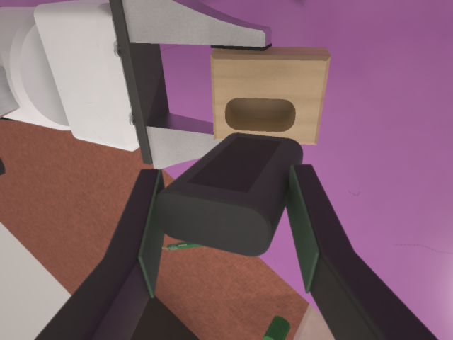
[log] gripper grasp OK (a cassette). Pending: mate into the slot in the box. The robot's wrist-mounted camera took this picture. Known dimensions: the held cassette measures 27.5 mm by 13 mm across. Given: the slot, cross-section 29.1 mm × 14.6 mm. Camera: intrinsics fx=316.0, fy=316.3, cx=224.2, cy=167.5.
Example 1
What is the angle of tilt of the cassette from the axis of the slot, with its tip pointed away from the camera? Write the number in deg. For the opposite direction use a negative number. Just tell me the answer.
+9
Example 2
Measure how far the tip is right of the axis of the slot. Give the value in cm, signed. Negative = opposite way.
+0.22
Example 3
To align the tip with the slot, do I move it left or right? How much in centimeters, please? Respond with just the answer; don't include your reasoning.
Left, 0.22 cm
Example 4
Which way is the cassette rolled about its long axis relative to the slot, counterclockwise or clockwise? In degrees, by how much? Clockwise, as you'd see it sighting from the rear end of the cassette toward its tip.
Counterclockwise, 1°
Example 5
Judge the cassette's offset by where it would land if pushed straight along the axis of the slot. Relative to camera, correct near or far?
Near
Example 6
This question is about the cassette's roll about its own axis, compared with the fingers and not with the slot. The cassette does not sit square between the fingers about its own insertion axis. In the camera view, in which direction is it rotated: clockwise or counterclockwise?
Clockwise
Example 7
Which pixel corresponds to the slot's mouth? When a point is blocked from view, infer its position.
(259, 115)
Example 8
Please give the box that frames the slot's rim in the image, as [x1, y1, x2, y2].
[224, 97, 295, 131]
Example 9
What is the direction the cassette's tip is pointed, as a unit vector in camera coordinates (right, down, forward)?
[0.35, -0.37, 0.86]
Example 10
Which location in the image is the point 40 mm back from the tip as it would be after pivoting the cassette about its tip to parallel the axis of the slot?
(255, 237)
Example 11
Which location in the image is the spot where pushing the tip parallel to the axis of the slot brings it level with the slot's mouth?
(264, 119)
